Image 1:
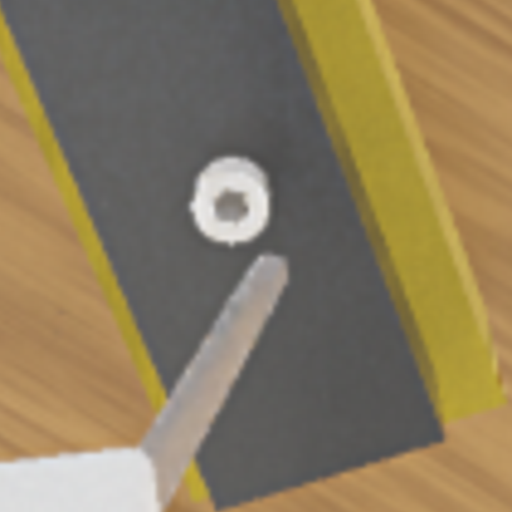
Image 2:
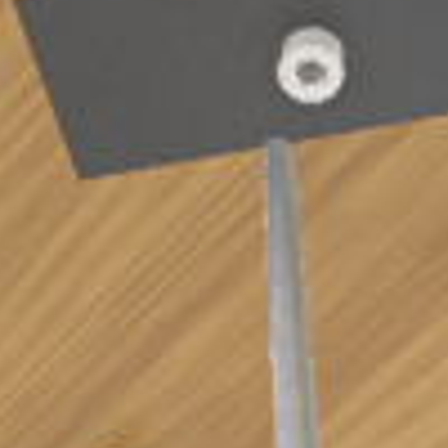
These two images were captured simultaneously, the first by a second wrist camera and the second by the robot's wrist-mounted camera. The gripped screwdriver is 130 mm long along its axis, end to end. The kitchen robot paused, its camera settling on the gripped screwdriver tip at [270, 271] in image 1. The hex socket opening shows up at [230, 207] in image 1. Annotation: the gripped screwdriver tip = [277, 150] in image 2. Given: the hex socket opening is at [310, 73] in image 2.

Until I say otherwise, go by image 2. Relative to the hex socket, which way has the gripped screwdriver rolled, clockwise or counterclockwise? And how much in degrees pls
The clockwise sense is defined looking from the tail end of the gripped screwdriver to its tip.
Can't tell exactly from this view: somewhere between 20° clockwise and 14° counterclockwise. A closer look or another angle would help.
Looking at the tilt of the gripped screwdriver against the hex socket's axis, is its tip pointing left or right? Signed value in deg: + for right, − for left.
-5
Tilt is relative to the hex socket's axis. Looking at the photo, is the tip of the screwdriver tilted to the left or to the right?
To the left.
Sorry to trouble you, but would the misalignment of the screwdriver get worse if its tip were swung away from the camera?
Yes
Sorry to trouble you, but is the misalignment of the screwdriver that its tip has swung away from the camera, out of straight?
Yes
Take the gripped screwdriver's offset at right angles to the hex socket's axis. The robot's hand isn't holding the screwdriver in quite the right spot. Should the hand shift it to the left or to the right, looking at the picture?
It should shift it to the right.
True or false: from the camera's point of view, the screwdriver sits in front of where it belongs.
False
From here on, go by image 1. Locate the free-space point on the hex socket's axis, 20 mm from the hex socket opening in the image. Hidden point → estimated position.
[223, 266]
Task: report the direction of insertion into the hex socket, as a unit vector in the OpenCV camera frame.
[0.15, -0.35, 0.92]
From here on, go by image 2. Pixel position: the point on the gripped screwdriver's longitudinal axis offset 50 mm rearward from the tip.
[291, 343]
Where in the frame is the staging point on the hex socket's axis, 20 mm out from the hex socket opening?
[300, 147]
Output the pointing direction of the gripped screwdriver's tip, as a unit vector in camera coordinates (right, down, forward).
[-0.02, -0.44, 0.90]
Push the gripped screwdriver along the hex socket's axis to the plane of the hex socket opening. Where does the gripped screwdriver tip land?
[284, 101]
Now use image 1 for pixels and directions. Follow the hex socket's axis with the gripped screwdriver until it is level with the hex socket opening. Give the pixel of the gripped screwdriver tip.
[273, 231]
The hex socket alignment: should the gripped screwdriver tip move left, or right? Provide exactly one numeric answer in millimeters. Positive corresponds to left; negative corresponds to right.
5.2
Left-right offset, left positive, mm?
-5.2 mm
